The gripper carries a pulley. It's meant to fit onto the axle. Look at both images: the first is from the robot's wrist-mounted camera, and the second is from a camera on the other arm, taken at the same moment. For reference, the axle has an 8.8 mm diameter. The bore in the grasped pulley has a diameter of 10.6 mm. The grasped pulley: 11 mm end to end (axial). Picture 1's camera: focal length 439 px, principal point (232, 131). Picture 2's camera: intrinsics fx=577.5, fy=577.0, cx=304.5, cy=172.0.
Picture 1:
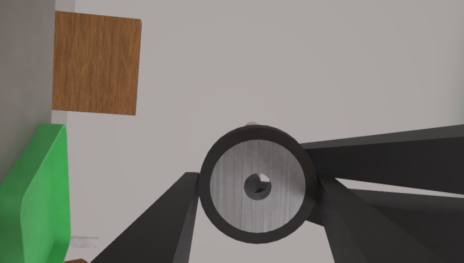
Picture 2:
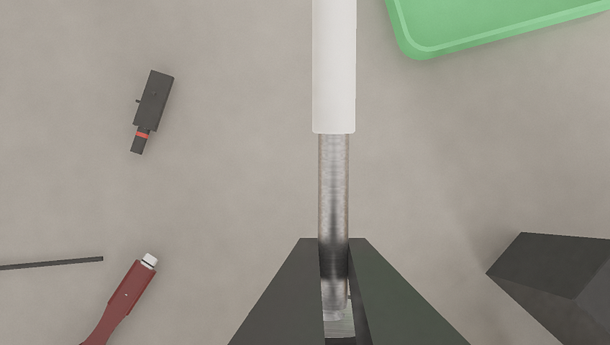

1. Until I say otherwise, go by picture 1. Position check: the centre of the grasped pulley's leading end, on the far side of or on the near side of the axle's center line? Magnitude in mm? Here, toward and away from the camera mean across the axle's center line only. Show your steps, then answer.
Picture 1: leading end at (256, 180), axle at (249, 182)
Picture 2: leading end at (326, 314), axle at (332, 305)
Let g be the gap along the axis, d the offset away from picture 1's camera, and s the offset to the right in picture 1
s ≈ 2.6 mm
In picture 1 it looks -1.2 mm out along the axis: 0.28 g + 0.96 d - 0.02 s = -1.2
In picture 2 it looks 2.7 mm out along the axis: 0.94 g + 0.34 s = 2.7
Solving: g = 1.9 mm, d = -1.8 mm
=> Near side, 1.8 mm
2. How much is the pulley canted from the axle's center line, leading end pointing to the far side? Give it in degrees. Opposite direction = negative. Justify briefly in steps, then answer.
Leading end at (256, 180)
10 mm back along its center line: (257, 186)
If it were straight, that would be at (256, 187)
The difference has a component of 0.9 px to the near side
At about 2.53 px/mm, that's 0.9 / 2.53 = 0.4 mm
Its rear end leans asin(0.4 / 10) = 2° that way, so its leading end points to the far side
=> 2
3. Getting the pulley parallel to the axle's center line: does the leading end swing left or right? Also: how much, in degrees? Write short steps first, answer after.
Leading end at (256, 180)
10 mm back along its center line: (257, 186)
If it were straight, that would be at (256, 187)
The difference has a component of 1.1 px right
At about 2.63 px/mm, that's 1.1 / 2.63 = 0.4 mm
Its rear end leans asin(0.4 / 10) = 2° that way, so its leading end points left
=> Right, 2 degrees
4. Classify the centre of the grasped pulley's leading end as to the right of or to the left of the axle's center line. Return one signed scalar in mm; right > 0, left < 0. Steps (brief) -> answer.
Leading end at (256, 180), axle at (249, 182)
Gap along the axis ≈ 1.9 mm
Pushed straight on, it lands at (256, 178)
Its miss has a component of 6.4 px right
Scale that way ≈ 2.45 px/mm
Offset = 6.4 / 2.45 = 2.6 mm
=> 2.6
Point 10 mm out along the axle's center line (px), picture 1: (249, 189)
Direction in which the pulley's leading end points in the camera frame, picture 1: [0.01, -0.13, 0.99]
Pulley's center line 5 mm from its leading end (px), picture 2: (326, 331)
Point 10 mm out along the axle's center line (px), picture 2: (332, 338)
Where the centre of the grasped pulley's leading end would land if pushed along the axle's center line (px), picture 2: (326, 308)
